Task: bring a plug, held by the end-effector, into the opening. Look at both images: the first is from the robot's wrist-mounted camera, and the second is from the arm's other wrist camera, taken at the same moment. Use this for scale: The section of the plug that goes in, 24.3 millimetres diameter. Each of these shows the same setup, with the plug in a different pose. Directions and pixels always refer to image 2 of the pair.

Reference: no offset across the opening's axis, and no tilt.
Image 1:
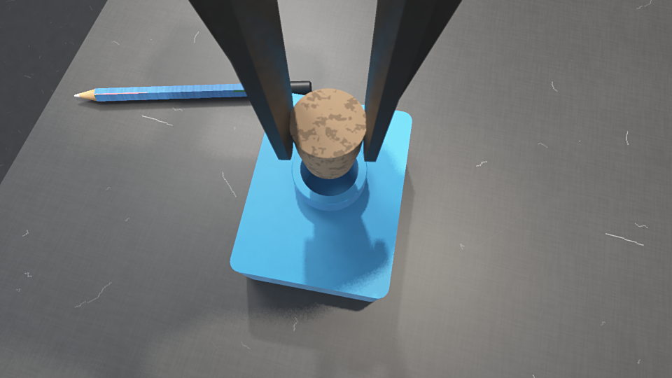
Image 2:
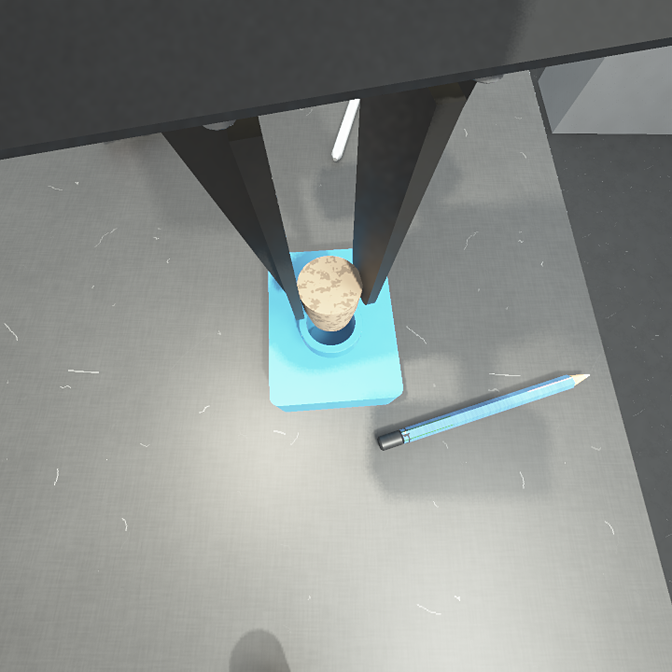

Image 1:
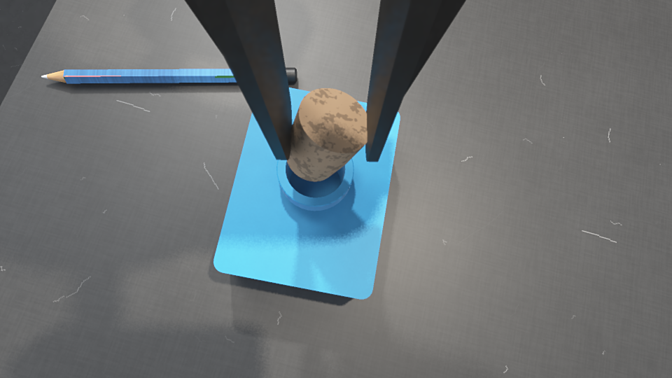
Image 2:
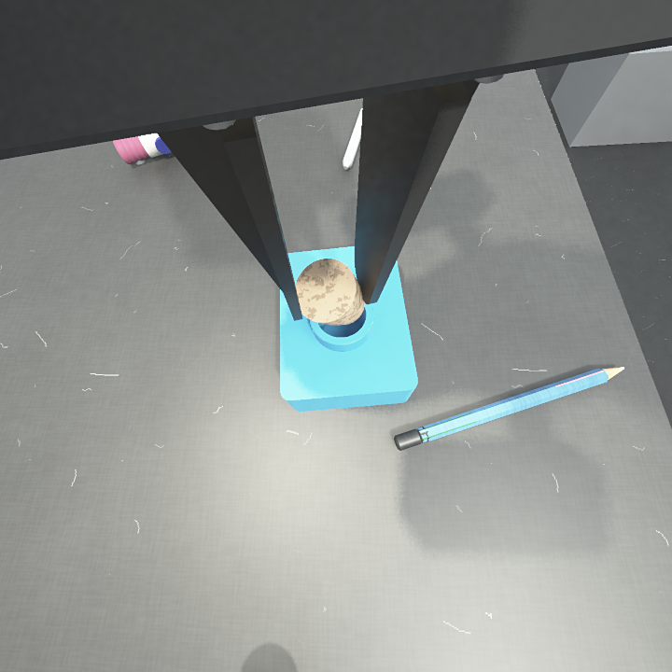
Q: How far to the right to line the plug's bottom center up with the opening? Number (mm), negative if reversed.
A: -1.8
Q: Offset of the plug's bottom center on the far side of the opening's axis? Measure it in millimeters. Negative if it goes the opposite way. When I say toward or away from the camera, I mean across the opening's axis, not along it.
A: -0.4
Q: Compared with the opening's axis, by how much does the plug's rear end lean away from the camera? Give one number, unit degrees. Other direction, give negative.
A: -15
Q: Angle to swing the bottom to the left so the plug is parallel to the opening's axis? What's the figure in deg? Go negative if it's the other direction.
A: 15
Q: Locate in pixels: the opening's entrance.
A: (341, 314)
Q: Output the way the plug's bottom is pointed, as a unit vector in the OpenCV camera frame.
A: [0.31, 0.10, 0.95]

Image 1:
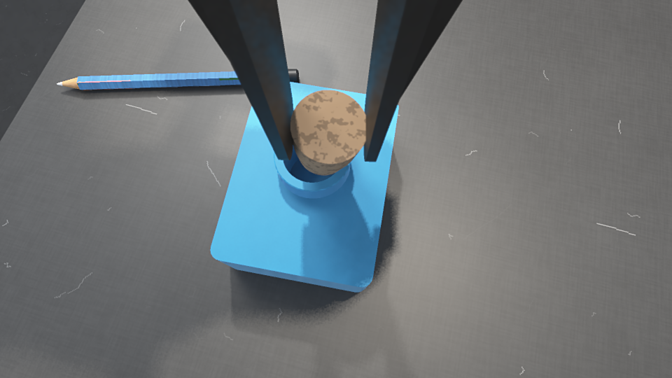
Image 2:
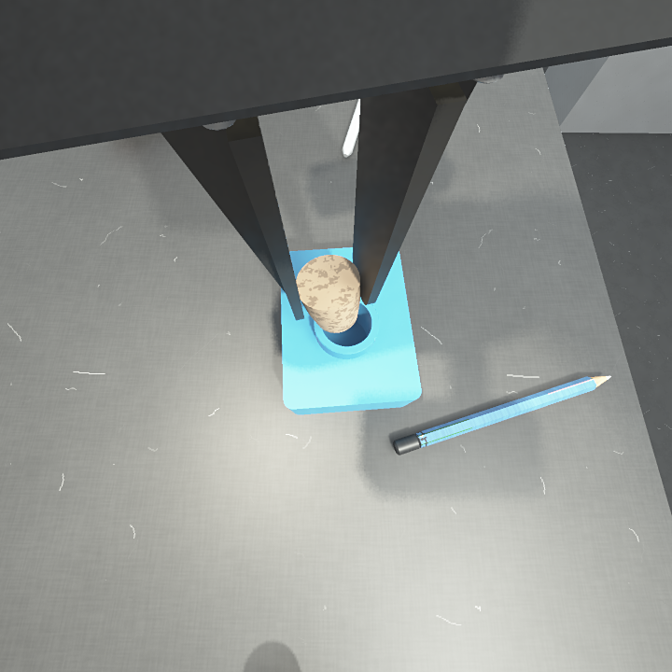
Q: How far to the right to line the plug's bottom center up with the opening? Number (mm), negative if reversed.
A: 5.3
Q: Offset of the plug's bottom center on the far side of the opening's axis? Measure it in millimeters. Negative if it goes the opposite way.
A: 0.7
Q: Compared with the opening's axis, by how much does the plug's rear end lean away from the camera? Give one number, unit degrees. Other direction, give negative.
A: 5
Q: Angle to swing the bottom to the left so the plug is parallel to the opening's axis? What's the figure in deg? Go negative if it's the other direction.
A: 8
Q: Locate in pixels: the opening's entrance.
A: (346, 322)
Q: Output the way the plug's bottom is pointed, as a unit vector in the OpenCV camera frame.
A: [0.13, 0.40, 0.91]

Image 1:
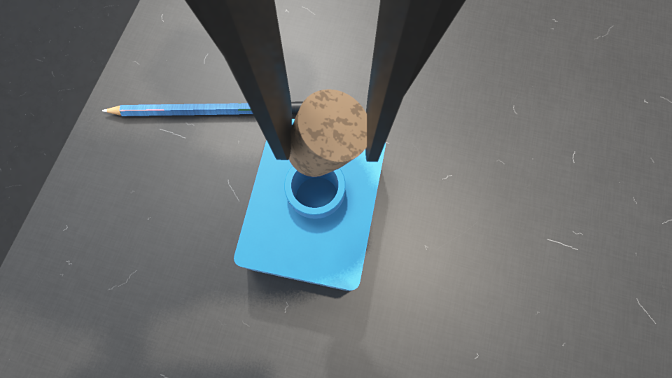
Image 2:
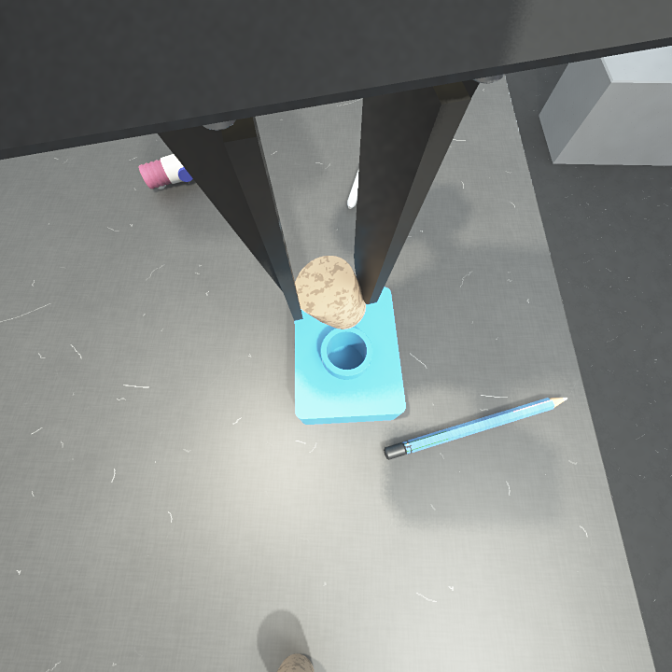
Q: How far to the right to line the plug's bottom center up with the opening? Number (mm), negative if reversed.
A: 2.4
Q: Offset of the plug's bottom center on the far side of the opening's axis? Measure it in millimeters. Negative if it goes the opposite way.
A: 1.8
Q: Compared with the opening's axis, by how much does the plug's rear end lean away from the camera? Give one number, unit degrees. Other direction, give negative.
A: -6
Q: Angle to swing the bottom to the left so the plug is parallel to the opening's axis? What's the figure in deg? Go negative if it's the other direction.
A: 19
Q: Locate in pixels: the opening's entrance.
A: (346, 350)
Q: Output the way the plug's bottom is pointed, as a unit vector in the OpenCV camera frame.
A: [0.34, 0.27, 0.90]

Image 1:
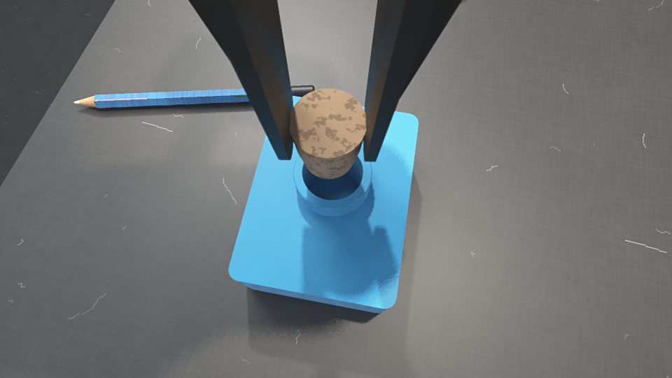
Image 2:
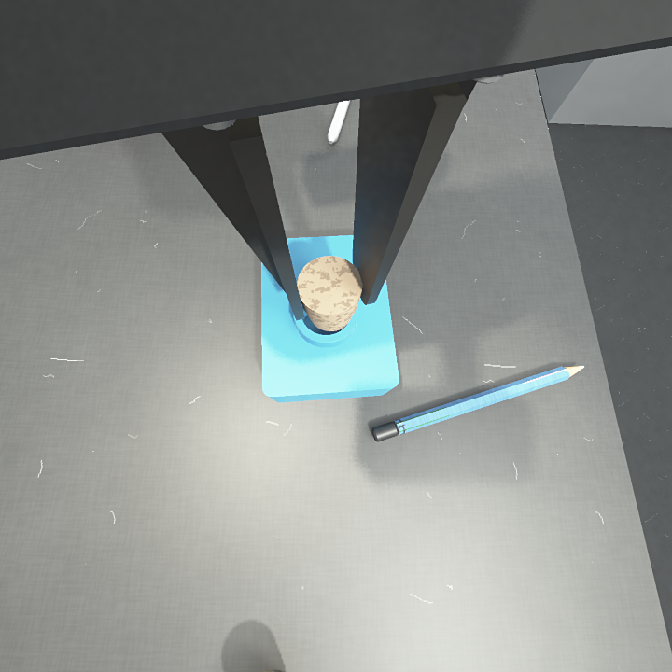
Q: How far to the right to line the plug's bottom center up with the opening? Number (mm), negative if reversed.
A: -2.2
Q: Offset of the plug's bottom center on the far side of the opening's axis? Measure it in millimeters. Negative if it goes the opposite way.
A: -3.1
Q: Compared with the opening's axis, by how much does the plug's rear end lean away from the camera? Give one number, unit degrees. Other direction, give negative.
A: 2
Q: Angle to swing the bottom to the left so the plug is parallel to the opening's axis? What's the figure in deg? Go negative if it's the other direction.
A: 2
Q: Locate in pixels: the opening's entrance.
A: (326, 311)
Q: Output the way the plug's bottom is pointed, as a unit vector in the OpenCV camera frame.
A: [0.00, 0.32, 0.95]
